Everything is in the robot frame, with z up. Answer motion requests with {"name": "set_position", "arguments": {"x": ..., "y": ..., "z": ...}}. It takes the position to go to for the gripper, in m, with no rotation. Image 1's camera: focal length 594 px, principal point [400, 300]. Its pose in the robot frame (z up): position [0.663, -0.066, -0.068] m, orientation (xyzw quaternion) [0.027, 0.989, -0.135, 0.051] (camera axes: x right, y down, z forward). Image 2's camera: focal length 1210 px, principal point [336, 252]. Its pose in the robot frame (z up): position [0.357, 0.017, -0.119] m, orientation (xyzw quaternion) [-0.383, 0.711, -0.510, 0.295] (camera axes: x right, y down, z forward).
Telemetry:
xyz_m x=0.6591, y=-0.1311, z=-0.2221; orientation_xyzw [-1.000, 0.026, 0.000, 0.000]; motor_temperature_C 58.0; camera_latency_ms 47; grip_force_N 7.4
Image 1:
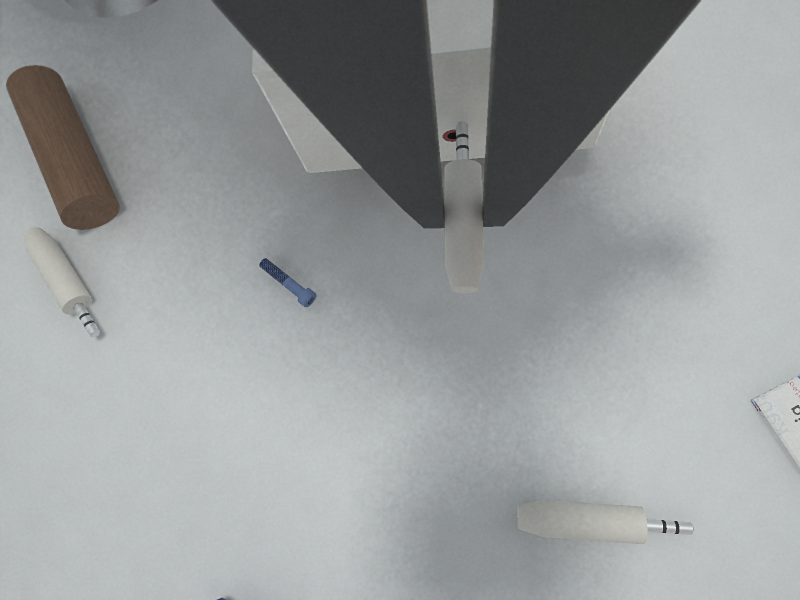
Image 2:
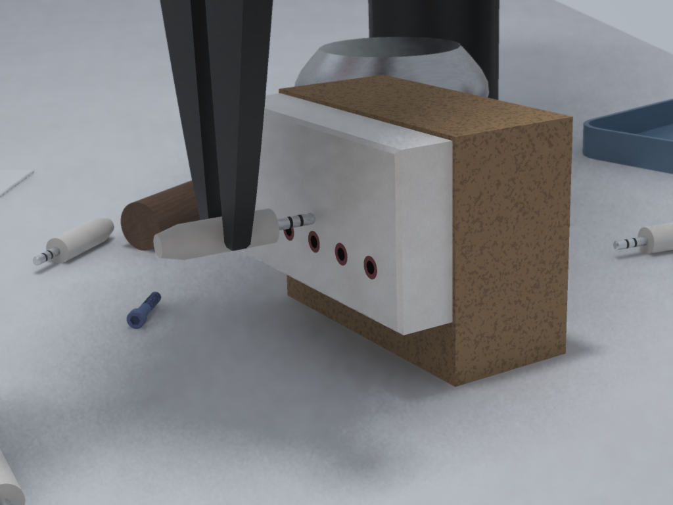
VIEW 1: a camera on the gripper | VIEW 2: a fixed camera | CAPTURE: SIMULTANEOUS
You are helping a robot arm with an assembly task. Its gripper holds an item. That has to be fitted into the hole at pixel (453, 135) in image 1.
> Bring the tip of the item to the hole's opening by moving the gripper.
{"name": "set_position", "arguments": {"x": 0.6615, "y": -0.1325, "z": -0.2304}}
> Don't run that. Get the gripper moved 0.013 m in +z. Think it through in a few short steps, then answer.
Now at x=0.6591, y=-0.1311, z=-0.2221
Move by x=0.0000, y=0.0000, z=0.0130
x: 0.6591 + 0.0000 = 0.6591
y: -0.1311 + 0.0000 = -0.1311
z: -0.2221 + 0.0130 = -0.2091
Answer: {"name": "set_position", "arguments": {"x": 0.6591, "y": -0.1311, "z": -0.2091}}
